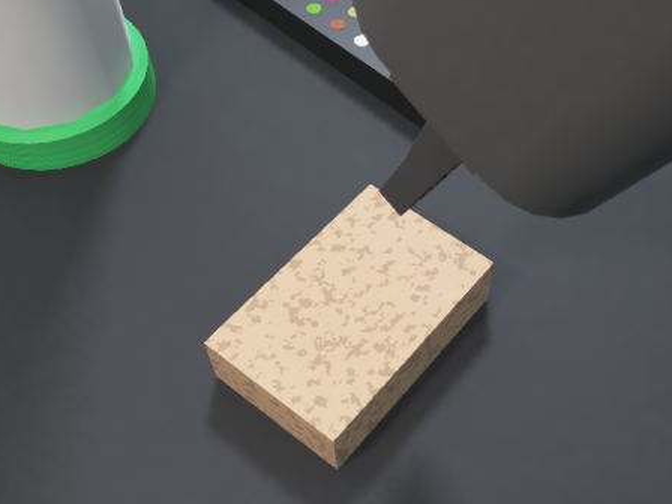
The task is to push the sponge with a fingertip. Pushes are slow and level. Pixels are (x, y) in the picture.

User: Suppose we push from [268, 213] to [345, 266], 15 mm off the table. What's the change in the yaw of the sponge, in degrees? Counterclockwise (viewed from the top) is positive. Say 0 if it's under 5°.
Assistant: -11

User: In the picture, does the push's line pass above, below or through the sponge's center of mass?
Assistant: Above it

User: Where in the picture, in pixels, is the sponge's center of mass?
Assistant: [354, 319]

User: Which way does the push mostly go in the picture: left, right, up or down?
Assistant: right
